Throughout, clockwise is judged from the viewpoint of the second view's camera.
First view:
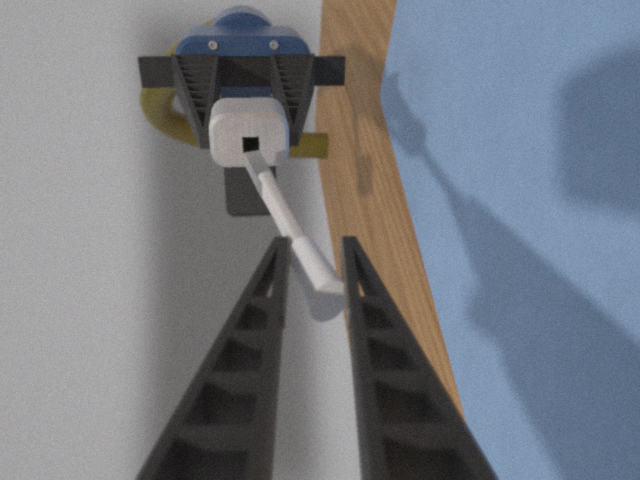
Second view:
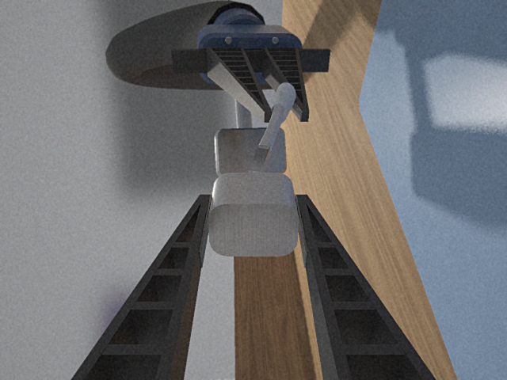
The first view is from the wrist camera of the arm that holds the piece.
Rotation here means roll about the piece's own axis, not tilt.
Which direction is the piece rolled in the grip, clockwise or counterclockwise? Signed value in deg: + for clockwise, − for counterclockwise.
-3.3
